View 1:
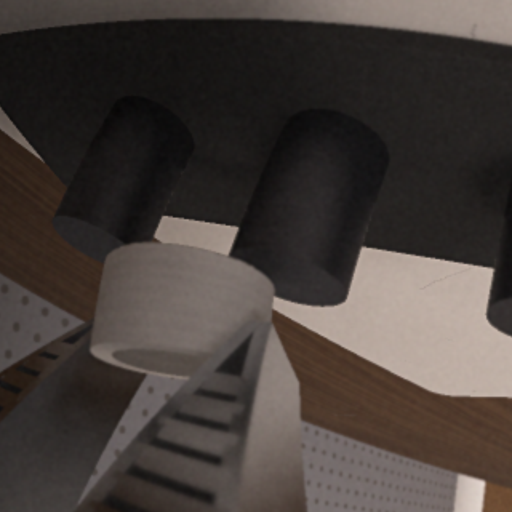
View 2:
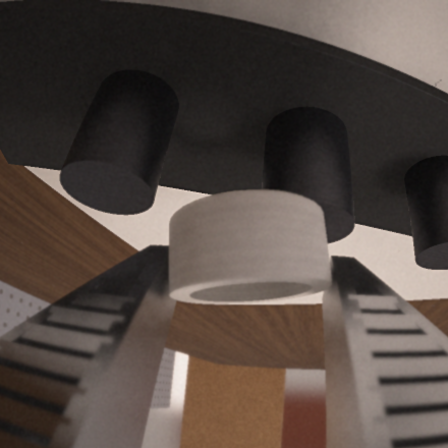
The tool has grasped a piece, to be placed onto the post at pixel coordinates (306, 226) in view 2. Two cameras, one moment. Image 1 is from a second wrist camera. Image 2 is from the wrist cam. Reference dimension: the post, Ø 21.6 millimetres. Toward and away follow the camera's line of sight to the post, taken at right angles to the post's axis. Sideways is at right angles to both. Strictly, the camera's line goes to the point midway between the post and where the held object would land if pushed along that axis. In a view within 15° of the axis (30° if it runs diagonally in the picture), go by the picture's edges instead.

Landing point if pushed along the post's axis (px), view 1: (199, 250)
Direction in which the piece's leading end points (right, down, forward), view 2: [-0.07, -0.96, 0.27]
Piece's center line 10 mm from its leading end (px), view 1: (180, 341)
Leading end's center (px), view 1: (189, 278)
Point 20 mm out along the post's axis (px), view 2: (304, 314)
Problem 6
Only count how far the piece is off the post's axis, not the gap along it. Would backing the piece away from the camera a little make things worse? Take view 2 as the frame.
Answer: No
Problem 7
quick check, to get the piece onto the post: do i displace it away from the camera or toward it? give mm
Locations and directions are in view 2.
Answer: away from the camera, 9.9 mm
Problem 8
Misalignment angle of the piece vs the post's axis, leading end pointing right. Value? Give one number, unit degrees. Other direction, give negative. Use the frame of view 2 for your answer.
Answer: -7.9
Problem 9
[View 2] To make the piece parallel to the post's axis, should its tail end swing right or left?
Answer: Left
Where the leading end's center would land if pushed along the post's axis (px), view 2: (248, 200)
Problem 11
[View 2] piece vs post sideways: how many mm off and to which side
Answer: 12.5 mm, left
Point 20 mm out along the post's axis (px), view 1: (254, 399)
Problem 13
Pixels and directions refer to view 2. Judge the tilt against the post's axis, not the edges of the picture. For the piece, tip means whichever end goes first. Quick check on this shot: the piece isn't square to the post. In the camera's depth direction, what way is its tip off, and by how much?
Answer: Toward the camera, 7.4°
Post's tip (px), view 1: (286, 279)
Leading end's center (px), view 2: (246, 222)
